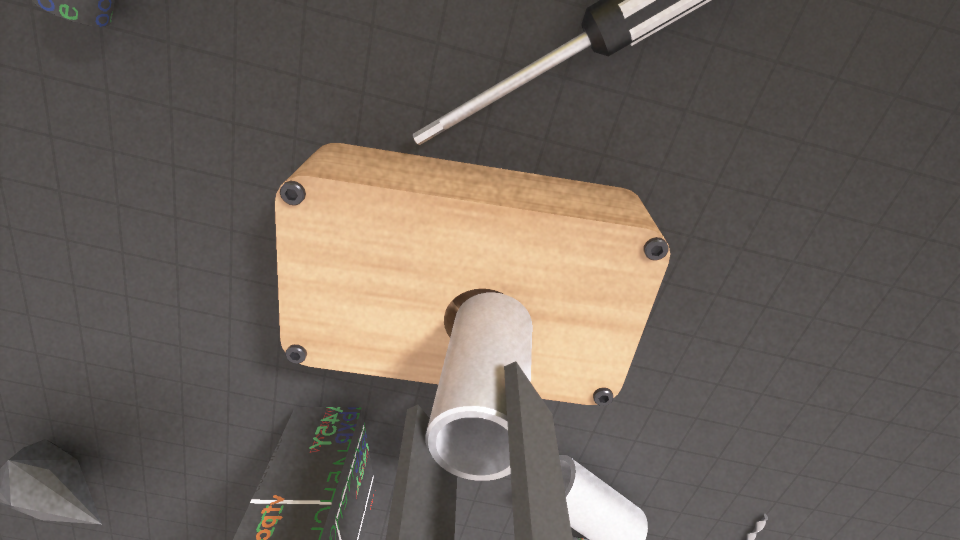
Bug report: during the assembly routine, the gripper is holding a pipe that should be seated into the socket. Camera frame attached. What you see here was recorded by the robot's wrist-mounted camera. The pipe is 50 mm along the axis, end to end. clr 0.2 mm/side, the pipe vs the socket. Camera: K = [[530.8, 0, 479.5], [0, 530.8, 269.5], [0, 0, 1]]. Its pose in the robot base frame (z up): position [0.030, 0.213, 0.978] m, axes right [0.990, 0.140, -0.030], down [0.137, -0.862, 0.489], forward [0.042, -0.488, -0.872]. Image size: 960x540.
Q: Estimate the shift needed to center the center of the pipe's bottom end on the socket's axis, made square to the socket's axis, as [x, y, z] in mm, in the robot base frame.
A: [-3.4, 0.0, 0.0]
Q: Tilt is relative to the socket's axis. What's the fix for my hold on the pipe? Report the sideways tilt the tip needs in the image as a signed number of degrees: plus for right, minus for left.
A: -4°
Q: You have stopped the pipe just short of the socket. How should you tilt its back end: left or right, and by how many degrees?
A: Right, 4°
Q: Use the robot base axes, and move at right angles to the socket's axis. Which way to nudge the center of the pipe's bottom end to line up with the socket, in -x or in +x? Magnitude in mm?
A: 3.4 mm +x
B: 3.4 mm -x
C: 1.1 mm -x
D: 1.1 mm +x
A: B
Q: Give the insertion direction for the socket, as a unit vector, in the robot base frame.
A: [0.00, 0.00, -1.00]
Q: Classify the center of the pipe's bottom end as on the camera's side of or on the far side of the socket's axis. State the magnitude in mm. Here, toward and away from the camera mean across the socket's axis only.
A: Far side, 0.5 mm
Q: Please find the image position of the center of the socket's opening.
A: (482, 322)
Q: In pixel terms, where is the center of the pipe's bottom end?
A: (493, 325)
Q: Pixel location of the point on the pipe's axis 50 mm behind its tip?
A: (476, 446)
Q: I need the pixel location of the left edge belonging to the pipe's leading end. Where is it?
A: (454, 322)
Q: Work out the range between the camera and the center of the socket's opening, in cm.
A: 17.2 cm
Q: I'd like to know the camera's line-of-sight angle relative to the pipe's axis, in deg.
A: 36 degrees
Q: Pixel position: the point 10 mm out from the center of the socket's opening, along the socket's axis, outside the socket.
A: (482, 340)
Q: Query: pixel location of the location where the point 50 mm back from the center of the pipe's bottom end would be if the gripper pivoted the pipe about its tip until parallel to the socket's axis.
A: (491, 447)
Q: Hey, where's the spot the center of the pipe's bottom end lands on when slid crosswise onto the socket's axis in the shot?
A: (482, 324)
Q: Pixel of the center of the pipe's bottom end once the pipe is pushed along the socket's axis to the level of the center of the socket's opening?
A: (493, 323)
